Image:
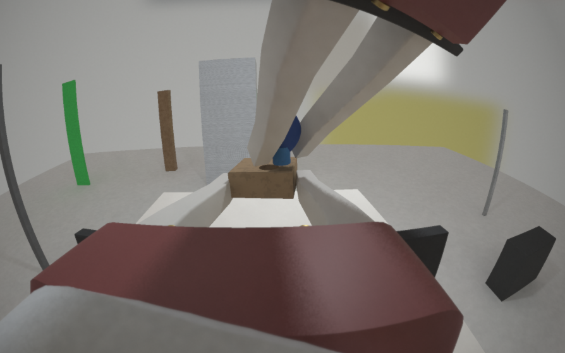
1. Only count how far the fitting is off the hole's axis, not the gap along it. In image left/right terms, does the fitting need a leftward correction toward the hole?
Yes
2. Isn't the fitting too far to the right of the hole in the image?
Yes
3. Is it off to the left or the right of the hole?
right
